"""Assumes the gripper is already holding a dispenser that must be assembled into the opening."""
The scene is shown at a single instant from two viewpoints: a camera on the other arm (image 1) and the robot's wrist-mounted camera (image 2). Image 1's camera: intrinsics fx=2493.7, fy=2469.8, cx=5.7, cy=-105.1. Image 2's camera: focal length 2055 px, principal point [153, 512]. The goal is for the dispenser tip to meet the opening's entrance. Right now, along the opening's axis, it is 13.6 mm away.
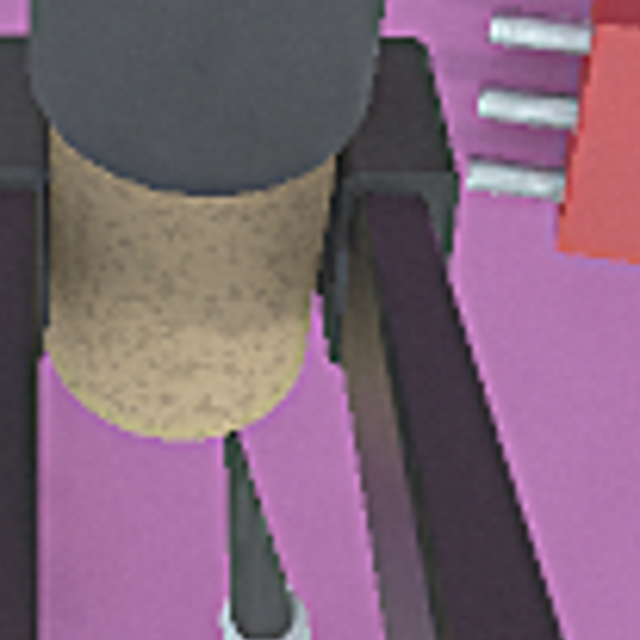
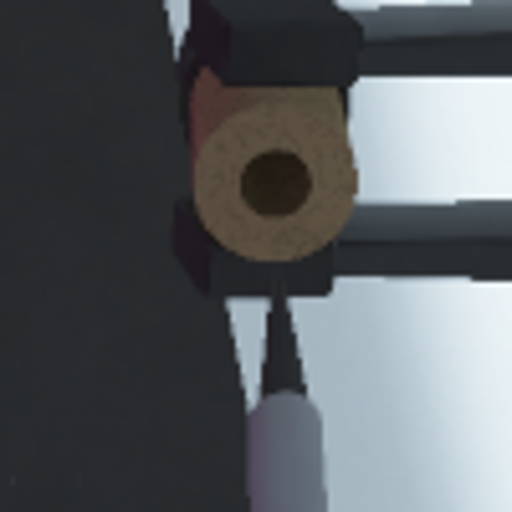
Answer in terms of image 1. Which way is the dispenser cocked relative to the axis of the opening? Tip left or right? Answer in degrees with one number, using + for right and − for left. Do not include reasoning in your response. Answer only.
-9
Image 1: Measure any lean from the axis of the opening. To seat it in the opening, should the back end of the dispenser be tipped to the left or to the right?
left
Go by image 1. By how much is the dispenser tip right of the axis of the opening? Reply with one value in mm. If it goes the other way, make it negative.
5
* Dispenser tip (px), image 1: [231, 434]
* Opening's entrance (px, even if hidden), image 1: [175, 328]
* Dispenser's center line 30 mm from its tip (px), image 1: [265, 628]
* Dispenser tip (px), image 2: [277, 269]
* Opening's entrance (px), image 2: [275, 184]
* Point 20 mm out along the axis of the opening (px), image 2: [284, 248]
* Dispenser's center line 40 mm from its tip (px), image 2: [288, 494]
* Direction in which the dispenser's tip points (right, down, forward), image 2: [0.02, -0.61, 0.79]
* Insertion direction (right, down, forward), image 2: [0.00, -0.48, 0.88]
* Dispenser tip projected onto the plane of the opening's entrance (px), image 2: [271, 225]
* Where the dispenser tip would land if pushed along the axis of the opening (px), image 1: [244, 329]
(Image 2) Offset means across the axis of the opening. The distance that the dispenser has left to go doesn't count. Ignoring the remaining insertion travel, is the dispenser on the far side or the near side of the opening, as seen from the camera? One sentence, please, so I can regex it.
It is on the far side.
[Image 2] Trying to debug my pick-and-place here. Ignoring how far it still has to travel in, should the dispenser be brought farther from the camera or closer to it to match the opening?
Closer
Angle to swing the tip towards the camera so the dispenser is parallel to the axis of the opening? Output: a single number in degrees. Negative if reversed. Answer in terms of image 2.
-9
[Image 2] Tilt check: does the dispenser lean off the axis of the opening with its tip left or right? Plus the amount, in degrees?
Right, 2°
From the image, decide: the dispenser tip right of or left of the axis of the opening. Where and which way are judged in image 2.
Left
